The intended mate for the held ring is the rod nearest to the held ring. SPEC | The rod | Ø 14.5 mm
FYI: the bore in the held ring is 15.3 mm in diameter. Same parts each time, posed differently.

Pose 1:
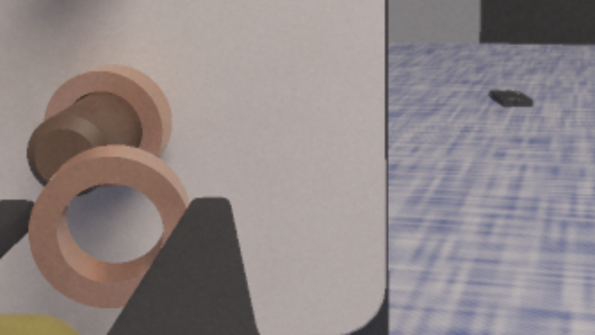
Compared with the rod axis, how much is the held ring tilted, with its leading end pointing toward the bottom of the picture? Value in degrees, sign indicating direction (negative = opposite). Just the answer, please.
3
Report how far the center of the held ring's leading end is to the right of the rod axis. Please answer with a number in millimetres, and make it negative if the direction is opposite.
11
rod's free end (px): (65, 158)

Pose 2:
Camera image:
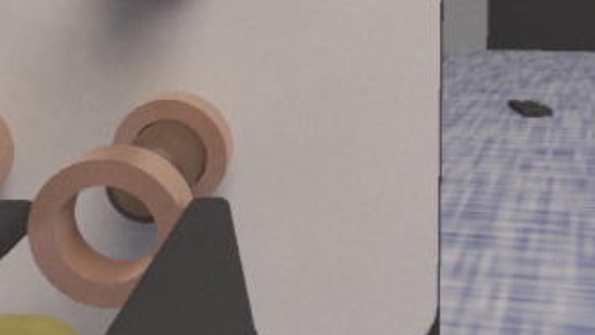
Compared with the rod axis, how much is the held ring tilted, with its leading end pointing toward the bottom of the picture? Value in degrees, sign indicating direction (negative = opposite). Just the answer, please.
0
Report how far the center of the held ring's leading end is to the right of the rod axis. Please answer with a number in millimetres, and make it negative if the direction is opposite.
0
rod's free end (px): (142, 187)

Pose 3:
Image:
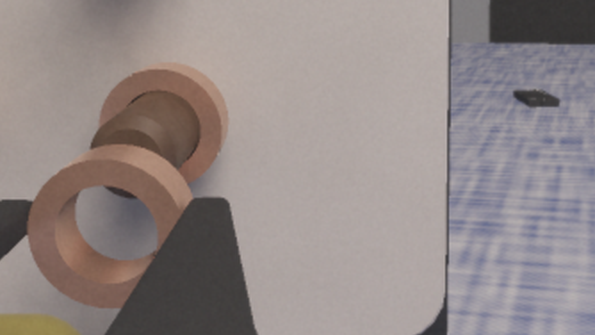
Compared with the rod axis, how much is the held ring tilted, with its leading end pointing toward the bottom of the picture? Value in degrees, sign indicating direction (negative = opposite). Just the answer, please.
0
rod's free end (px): (130, 160)

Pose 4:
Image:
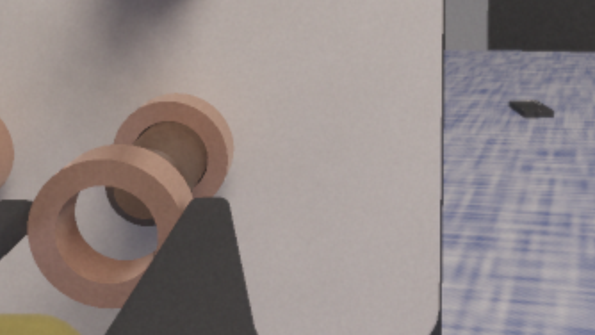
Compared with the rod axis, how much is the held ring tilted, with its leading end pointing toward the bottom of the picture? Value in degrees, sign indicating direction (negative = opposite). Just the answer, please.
0
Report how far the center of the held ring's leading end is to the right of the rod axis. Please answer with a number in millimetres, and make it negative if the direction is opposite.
0
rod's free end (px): (143, 190)

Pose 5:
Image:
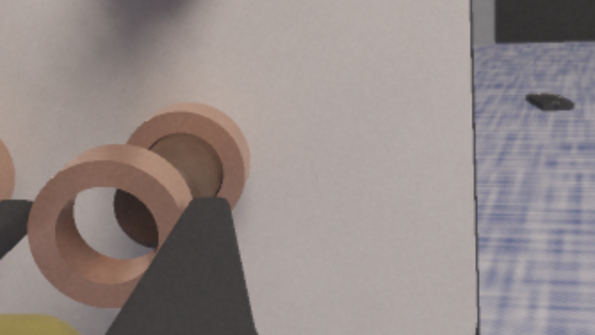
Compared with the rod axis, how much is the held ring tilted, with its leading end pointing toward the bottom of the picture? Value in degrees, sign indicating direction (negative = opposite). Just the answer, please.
-1
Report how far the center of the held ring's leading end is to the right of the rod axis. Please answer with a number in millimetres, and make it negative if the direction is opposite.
-5
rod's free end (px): (155, 210)

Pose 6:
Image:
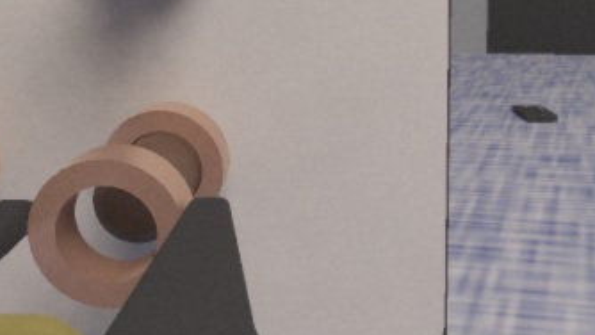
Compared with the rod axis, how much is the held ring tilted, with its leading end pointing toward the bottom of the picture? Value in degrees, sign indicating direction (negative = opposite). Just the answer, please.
0
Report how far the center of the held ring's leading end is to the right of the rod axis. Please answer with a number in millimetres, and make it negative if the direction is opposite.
0
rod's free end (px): (133, 205)

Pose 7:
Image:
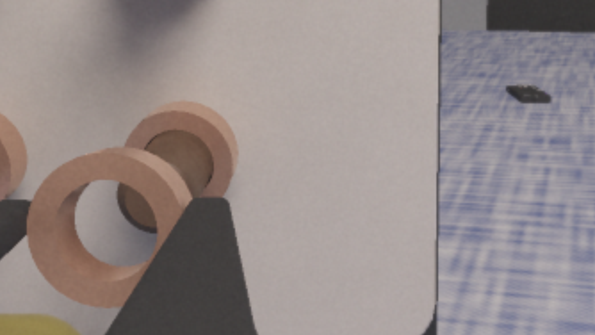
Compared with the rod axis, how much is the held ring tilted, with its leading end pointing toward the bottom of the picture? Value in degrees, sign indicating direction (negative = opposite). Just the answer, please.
10
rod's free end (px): (153, 200)

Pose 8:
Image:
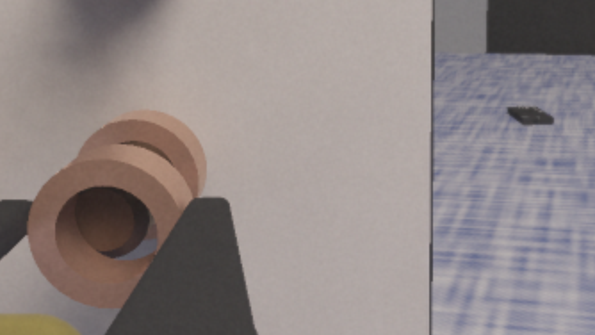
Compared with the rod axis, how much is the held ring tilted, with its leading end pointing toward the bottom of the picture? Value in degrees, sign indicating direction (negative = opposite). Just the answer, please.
0
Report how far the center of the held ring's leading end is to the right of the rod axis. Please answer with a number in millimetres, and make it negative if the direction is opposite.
4
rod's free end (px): (101, 220)
